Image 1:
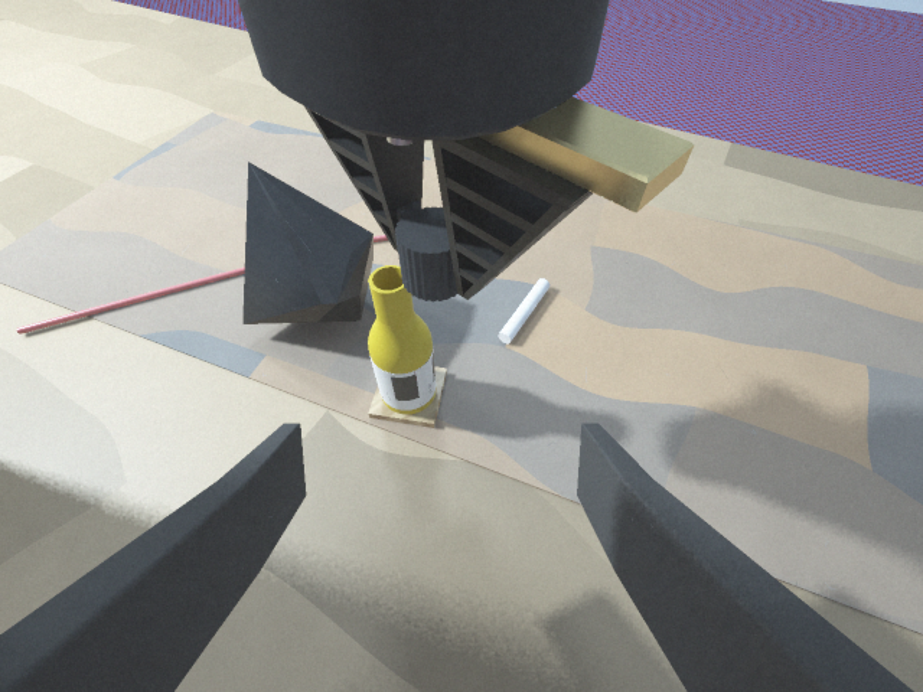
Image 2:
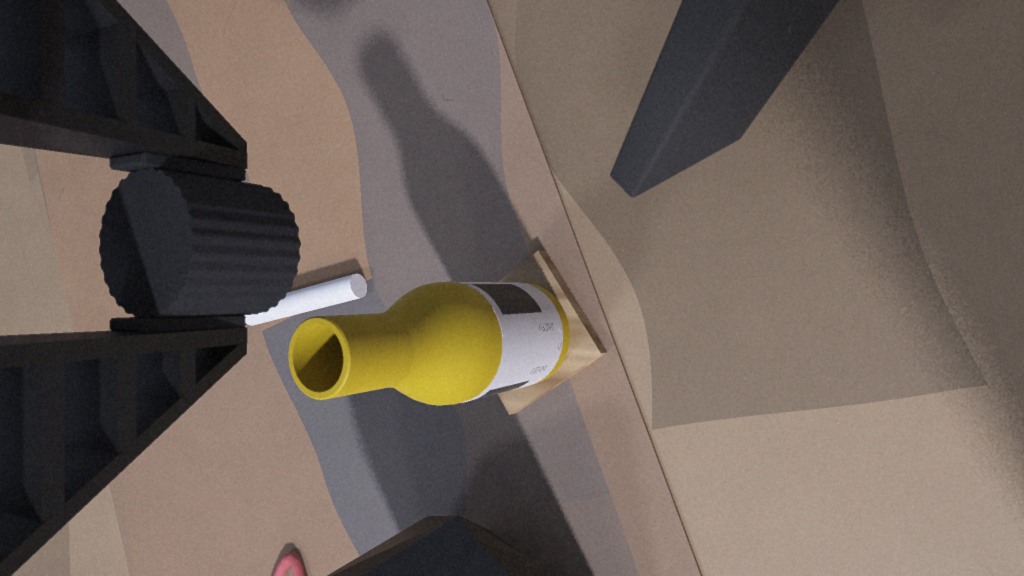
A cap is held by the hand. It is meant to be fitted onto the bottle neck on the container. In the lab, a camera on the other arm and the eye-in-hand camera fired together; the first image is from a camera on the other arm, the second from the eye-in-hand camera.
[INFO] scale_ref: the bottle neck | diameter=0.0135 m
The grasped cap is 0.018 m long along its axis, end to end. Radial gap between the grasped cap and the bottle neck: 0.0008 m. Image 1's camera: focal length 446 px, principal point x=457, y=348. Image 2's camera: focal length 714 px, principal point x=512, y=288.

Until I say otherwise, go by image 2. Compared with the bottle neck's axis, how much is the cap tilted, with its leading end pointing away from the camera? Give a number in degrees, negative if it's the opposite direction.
0
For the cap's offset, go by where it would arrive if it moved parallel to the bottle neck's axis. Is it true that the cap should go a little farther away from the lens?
No
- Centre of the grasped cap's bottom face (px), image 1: x=435, y=277
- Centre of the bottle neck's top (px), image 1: x=389, y=278
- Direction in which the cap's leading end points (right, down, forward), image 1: [0.00, 0.60, 0.80]
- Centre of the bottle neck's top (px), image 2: x=317, y=358
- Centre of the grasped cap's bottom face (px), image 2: x=253, y=249
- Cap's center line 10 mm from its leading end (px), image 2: x=196, y=246
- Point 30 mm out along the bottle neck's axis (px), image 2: x=142, y=378
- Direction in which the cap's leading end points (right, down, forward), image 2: [0.49, 0.00, 0.87]
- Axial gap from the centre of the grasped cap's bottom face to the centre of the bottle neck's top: 9 mm
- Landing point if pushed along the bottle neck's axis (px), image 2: x=295, y=252
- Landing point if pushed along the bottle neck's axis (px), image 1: x=436, y=296
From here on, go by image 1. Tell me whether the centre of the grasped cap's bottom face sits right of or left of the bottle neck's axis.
Right
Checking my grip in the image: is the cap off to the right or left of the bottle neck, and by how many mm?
Right, 14 mm
